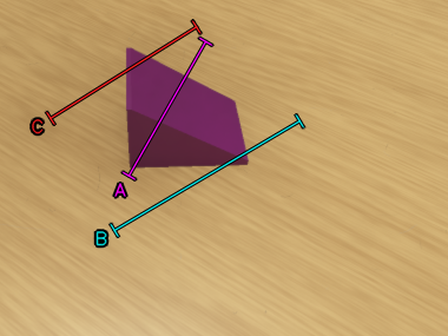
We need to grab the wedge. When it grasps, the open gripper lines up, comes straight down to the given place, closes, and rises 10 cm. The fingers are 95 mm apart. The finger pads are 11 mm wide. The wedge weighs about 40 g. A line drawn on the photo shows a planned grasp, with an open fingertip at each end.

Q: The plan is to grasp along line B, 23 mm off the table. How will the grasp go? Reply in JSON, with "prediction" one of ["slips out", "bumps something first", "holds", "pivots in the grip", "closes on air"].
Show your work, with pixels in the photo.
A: Open fingertips: (114, 230) and (299, 121)
Way in: clear.
Between the pads: nothing. They close 20 mm to the side of it.
Answer: {"prediction": "closes on air"}
